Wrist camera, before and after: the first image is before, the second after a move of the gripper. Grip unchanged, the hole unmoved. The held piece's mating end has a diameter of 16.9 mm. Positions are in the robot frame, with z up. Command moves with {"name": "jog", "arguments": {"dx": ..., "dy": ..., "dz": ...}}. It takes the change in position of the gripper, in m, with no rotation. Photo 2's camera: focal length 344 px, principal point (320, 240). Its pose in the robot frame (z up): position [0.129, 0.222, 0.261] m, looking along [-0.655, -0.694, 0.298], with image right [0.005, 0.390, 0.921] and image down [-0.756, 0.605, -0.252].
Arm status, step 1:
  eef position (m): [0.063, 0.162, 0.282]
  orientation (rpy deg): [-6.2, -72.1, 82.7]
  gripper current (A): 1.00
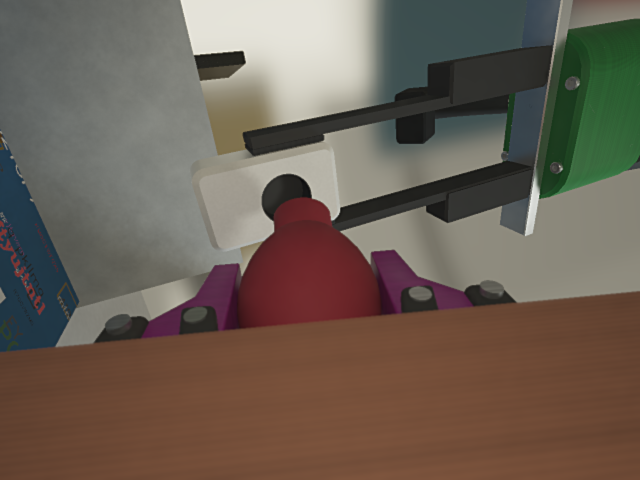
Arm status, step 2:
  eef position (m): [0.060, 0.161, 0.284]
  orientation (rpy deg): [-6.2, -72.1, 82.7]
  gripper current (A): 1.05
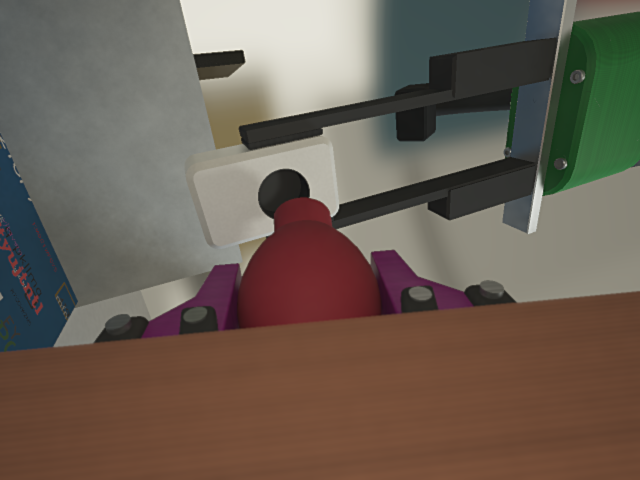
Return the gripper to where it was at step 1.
{"name": "jog", "arguments": {"dx": 0.003, "dy": 0.001, "dz": -0.002}}
